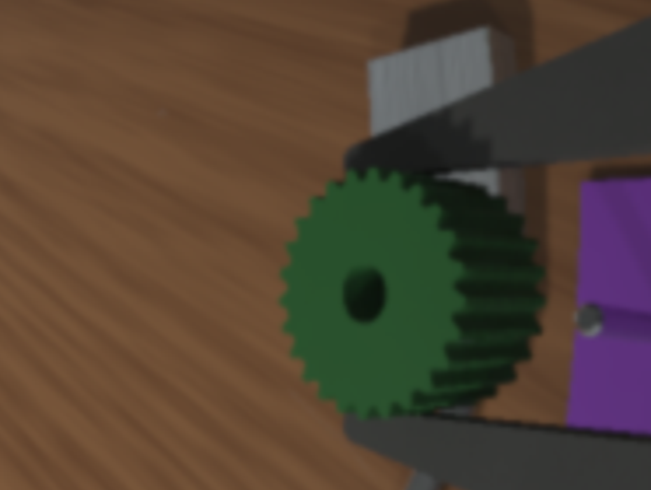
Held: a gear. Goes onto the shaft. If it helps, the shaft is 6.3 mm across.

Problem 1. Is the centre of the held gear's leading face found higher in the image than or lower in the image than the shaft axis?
higher
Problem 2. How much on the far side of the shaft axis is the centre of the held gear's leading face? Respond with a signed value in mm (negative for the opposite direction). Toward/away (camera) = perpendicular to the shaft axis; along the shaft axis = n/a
0.6
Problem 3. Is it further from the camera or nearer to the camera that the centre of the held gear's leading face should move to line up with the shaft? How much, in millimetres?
0.6 mm nearer
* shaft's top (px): (586, 319)
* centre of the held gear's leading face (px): (453, 293)
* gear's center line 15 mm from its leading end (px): (393, 293)
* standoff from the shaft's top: 45.1 mm
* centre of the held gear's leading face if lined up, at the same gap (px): (456, 301)
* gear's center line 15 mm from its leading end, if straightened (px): (394, 285)
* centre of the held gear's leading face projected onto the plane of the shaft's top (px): (584, 313)
